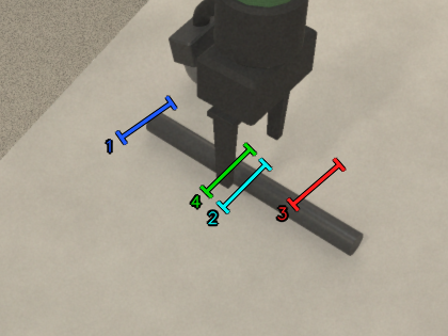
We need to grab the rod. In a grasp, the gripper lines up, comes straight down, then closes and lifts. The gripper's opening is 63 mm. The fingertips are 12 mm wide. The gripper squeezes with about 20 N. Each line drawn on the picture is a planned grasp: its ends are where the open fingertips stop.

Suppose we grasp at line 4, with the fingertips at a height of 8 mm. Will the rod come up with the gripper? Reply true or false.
true
